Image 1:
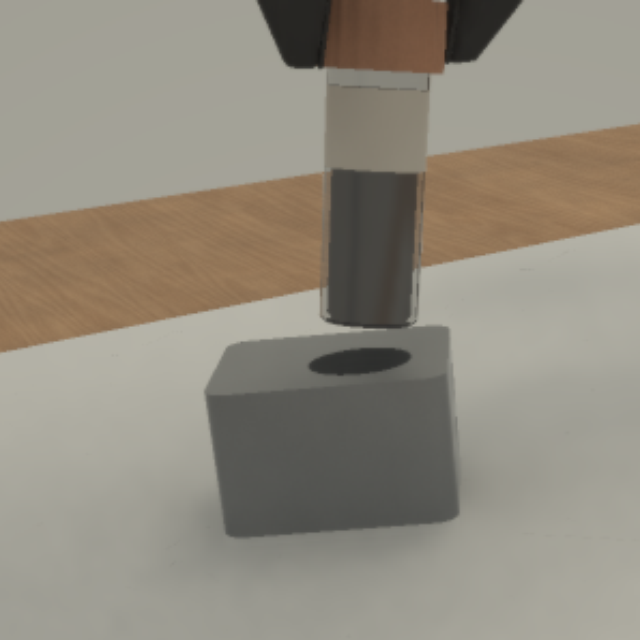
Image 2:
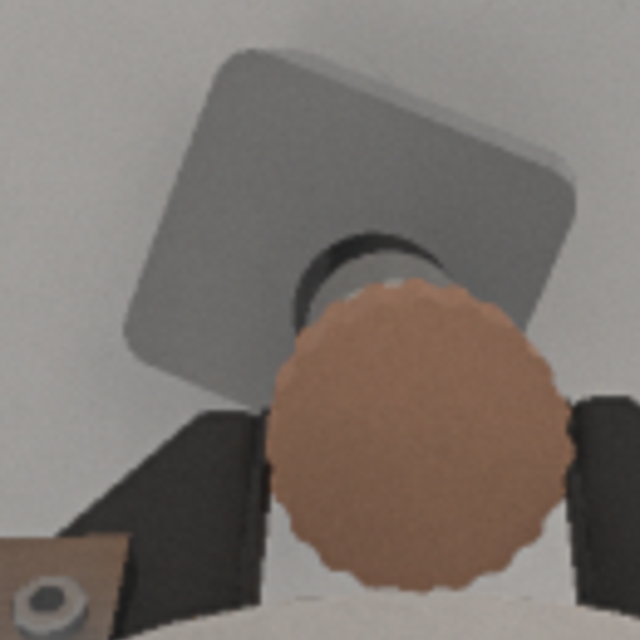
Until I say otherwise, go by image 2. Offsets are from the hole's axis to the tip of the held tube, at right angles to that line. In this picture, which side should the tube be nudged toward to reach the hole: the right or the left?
It should be nudged toward the left.

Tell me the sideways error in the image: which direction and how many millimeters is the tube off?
Right, 2.7 mm

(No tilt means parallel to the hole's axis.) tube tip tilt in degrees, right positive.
-10

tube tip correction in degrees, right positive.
10

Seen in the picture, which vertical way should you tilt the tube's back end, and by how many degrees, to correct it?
Down, 2°

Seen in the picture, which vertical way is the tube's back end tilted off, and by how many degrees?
Up, 2°

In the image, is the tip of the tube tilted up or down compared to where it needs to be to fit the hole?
down
